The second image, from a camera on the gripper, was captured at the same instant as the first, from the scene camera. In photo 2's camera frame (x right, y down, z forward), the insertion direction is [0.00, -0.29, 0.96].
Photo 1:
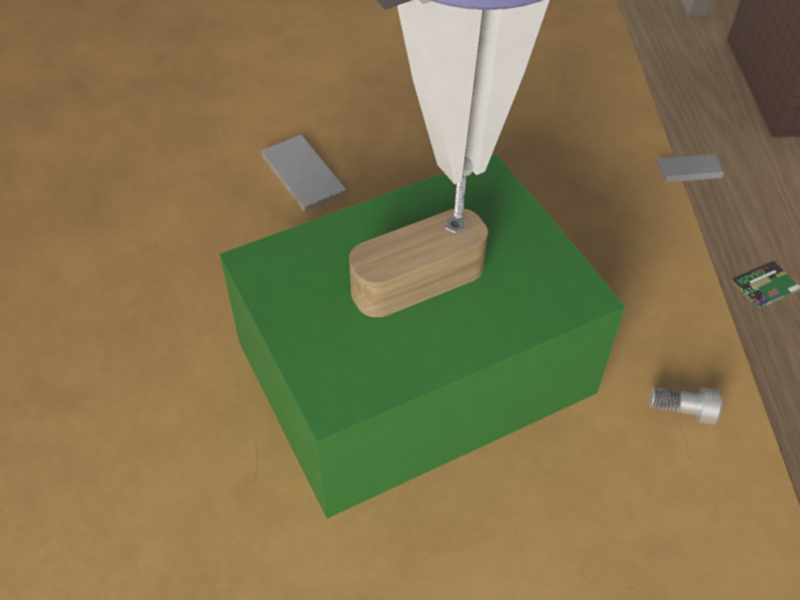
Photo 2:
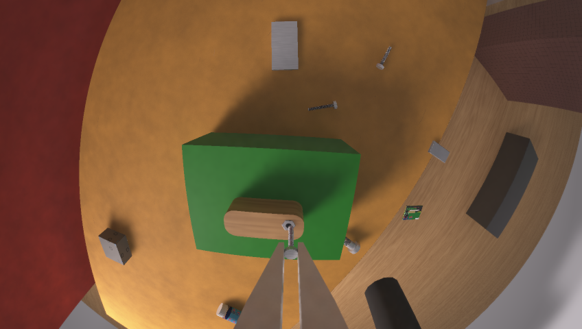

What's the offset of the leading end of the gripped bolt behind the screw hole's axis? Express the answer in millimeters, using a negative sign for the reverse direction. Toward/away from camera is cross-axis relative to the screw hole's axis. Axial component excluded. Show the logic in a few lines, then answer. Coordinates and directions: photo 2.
Photo 2: tip at (291, 227), screw hole at (288, 225)
Photo 1: tip at (458, 215), screw hole at (455, 224)
Let g be the gap along the axis, d the offset away from photo 2's camera, and s the offset to the right in photo 2
s ≈ 2.0 mm
In photo 2 it looks 1.1 mm out along the axis: 0.55 g + 0.83 d - 0.01 s = 1.1
In photo 1 it looks 4.1 mm out along the axis: 0.69 g - 0.59 d + 0.42 s = 4.1
Solving: g = 3.8 mm, d = -1.1 mm
Answer: -1.1

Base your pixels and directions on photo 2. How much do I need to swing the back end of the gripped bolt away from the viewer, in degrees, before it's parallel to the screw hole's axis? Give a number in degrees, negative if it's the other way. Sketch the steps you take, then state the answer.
Tip at (291, 227)
30 mm back along its center line: (291, 251)
If it were straight, that would be at (291, 251)
The difference has a component of 0.0 px away from the viewer
At about 1.09 px/mm, that's 0.0 / 1.09 = 0.0 mm
Its back end leans asin(0.0 / 30) = 0° that way
Answer: 0

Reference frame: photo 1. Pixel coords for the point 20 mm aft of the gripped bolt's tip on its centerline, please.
(460, 185)

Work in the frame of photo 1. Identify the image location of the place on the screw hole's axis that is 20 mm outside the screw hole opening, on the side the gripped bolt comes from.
(458, 194)

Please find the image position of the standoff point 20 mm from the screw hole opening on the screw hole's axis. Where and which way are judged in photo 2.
(288, 240)

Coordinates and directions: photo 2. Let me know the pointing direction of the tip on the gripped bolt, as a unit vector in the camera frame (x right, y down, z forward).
[0.00, -0.29, 0.96]

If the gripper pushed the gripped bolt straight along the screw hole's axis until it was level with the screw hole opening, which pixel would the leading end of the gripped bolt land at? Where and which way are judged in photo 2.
(291, 224)

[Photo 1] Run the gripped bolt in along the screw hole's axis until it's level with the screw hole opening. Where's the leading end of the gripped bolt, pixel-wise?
(457, 220)
